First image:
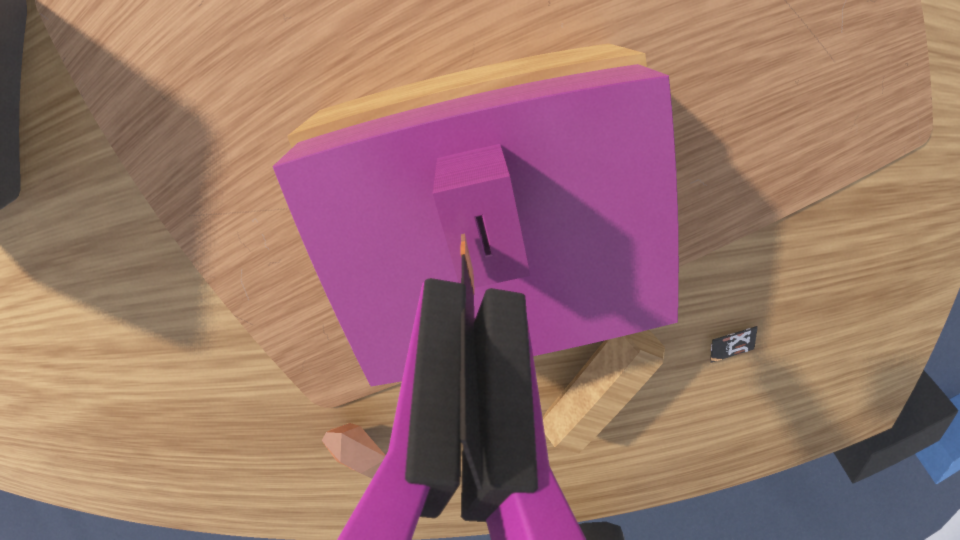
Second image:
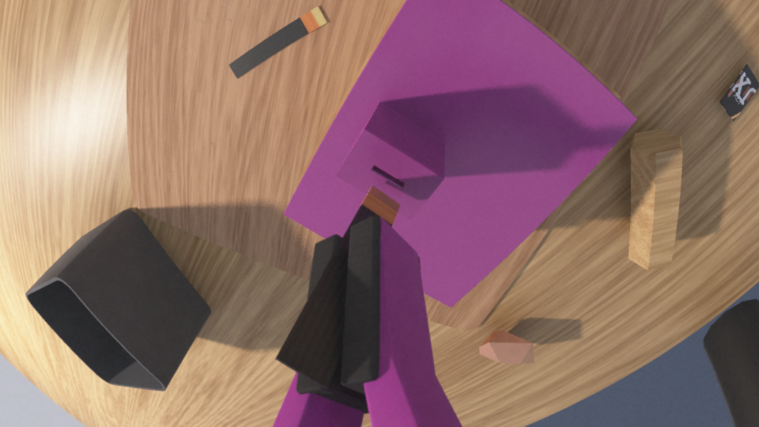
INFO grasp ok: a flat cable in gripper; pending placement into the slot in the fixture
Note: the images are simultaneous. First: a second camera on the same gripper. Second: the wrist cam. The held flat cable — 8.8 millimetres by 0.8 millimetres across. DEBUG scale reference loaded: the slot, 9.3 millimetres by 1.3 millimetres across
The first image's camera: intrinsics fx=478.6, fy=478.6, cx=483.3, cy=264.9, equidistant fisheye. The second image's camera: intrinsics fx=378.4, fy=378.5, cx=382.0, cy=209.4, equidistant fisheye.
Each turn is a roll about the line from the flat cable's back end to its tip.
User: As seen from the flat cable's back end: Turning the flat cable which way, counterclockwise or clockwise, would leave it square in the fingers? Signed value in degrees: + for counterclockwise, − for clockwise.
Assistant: -24
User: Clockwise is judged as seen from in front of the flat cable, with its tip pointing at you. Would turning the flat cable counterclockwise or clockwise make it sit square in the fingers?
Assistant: counterclockwise
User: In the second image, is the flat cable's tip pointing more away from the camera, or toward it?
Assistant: away
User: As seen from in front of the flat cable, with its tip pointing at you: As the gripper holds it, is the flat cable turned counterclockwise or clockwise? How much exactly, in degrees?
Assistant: clockwise, 24°
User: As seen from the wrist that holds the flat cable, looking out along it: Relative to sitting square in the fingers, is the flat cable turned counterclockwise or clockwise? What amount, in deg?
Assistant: counterclockwise, 24°
